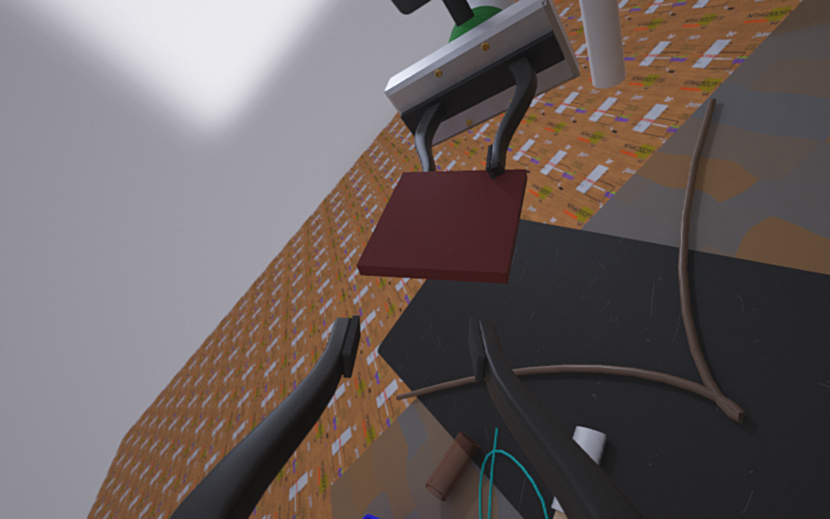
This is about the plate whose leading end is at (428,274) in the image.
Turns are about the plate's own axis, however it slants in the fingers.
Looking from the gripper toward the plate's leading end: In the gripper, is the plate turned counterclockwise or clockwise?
counterclockwise
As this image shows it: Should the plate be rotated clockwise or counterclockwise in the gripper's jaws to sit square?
counterclockwise
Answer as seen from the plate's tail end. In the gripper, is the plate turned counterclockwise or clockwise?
counterclockwise
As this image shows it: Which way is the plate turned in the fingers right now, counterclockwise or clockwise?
clockwise
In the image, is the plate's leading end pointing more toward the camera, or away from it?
toward
